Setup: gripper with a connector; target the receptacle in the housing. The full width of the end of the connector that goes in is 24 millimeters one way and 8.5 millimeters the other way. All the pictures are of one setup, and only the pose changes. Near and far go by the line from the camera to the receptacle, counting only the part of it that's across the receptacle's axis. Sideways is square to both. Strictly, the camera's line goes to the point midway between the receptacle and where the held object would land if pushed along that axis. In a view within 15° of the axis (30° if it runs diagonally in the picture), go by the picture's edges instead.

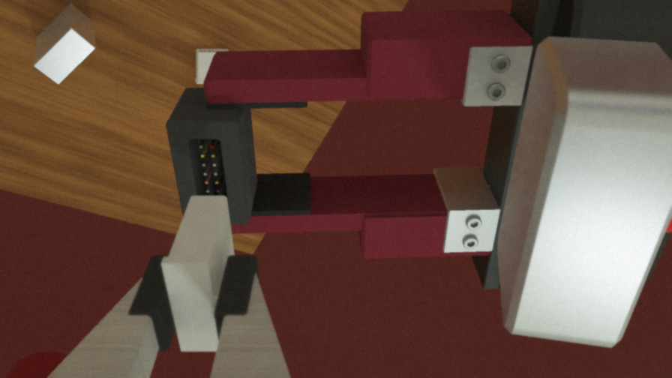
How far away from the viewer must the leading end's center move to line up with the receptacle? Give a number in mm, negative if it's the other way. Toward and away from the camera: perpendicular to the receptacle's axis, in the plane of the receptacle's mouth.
+3

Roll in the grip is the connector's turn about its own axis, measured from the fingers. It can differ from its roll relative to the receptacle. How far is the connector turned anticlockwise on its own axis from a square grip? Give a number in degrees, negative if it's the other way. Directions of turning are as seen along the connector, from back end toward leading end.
0

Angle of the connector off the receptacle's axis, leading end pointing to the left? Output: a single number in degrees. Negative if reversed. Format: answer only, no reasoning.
0

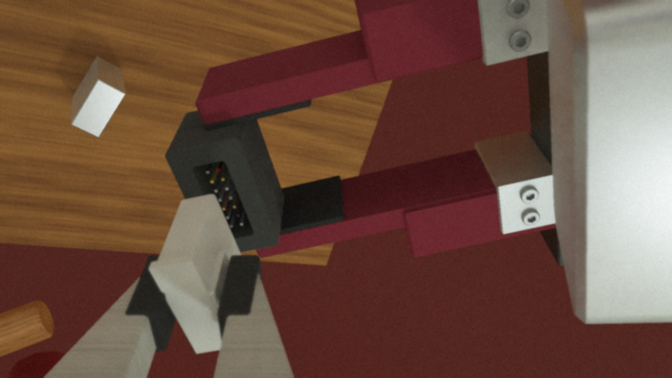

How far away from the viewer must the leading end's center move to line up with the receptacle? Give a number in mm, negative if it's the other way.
0

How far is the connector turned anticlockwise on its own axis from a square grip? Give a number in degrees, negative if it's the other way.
+14

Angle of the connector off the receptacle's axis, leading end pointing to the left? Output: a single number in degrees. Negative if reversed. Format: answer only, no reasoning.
0

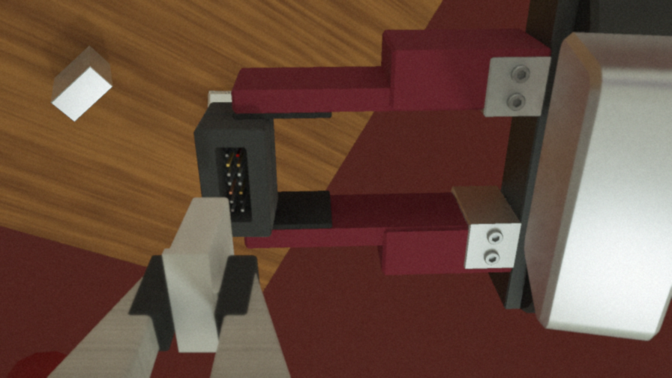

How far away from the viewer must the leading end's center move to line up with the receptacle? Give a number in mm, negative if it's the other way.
0

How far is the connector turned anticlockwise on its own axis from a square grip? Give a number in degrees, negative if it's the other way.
0

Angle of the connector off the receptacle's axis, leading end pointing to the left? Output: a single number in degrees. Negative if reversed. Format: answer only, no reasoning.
0

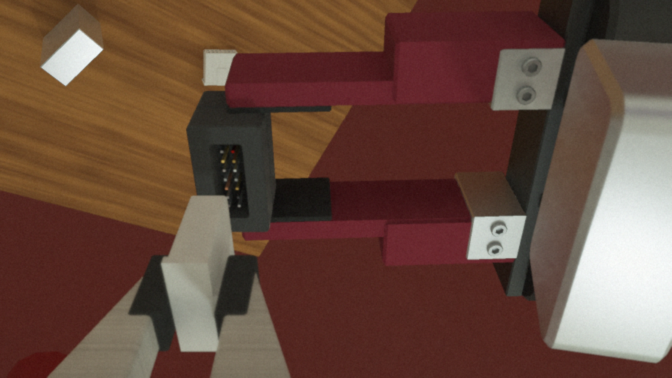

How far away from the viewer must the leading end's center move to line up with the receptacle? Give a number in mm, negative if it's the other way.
0

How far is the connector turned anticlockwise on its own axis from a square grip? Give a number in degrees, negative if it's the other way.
0

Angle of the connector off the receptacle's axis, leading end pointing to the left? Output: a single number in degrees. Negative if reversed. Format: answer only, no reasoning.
0

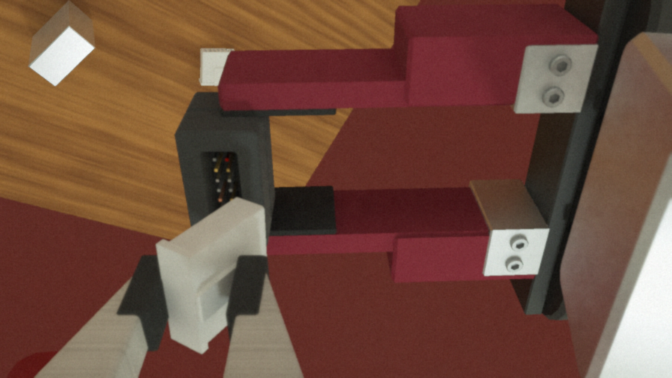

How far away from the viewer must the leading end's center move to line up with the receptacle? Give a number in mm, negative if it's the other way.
-5

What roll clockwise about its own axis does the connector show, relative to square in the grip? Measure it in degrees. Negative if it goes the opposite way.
+1

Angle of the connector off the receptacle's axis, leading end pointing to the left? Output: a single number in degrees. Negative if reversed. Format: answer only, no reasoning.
-31

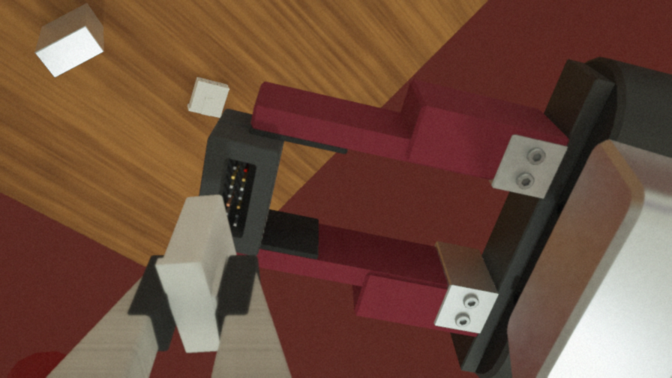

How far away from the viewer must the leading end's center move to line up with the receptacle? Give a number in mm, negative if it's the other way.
+2

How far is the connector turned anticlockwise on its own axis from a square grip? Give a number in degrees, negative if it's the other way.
+5

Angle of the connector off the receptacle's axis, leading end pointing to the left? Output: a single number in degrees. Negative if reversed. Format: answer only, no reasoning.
+4
